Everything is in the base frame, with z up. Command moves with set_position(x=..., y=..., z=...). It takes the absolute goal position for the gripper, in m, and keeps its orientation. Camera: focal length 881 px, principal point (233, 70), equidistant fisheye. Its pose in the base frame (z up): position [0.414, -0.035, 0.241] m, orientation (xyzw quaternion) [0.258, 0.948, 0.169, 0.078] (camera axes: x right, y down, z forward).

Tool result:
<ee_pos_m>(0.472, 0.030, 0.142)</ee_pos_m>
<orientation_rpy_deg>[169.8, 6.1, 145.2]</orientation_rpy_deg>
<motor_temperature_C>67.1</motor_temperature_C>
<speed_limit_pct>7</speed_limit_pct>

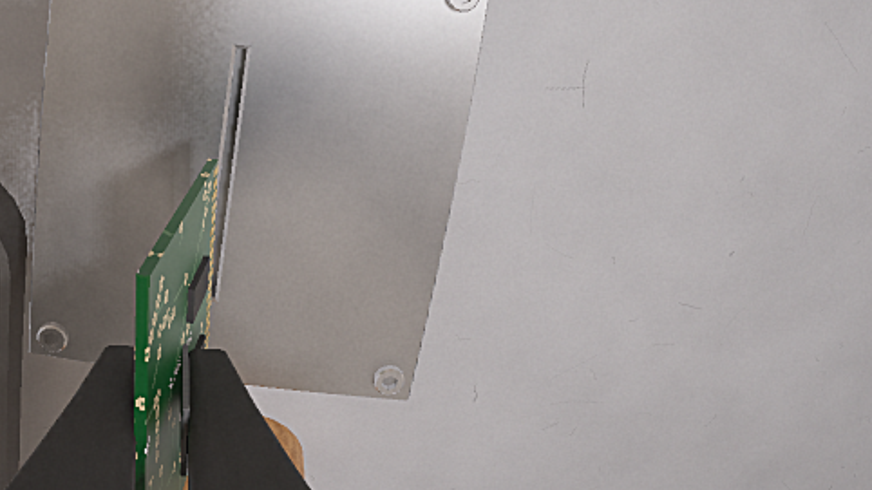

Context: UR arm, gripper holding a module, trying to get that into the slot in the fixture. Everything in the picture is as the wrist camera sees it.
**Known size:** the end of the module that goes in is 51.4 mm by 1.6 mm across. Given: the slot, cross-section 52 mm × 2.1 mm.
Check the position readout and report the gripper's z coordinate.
0.142

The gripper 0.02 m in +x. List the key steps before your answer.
Now at (0.472, 0.030, 0.142)
Move by (0.020, 0.000, 0.000)
x: 0.472 + 0.020 = 0.492
y: 0.030 + 0.000 = 0.030
z: 0.142 + 0.000 = 0.142
Final answer: set_position(x=0.492, y=0.030, z=0.142)

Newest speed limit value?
7%

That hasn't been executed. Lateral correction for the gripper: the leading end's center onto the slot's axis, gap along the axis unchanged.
set_position(x=0.464, y=0.020, z=0.140)
